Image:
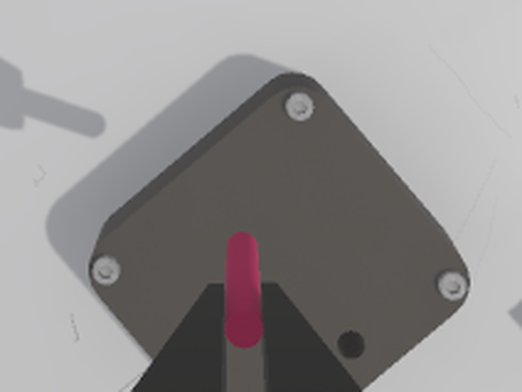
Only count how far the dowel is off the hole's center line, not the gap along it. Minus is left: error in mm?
-19.4 mm

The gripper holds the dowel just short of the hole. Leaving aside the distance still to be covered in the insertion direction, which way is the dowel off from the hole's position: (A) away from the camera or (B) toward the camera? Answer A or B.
B
